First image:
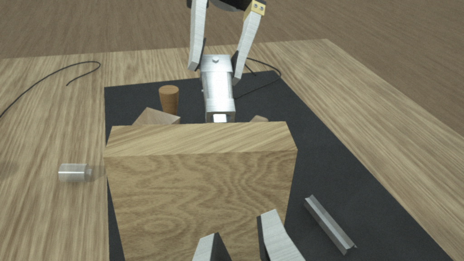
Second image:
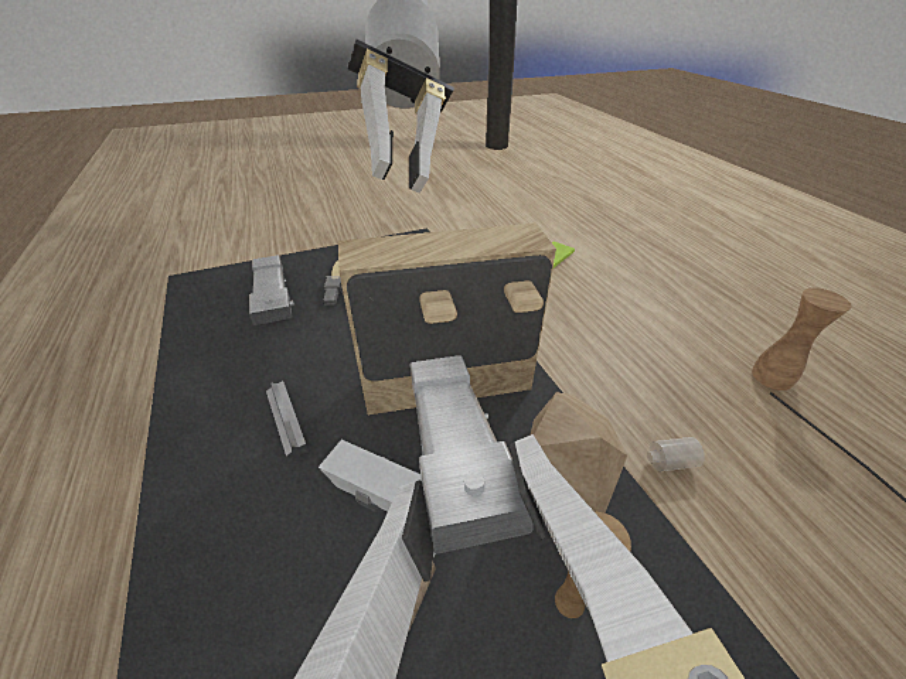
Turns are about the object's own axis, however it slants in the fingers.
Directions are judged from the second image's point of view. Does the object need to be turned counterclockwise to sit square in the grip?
yes
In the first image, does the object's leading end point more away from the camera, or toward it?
toward
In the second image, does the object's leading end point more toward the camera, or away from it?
away
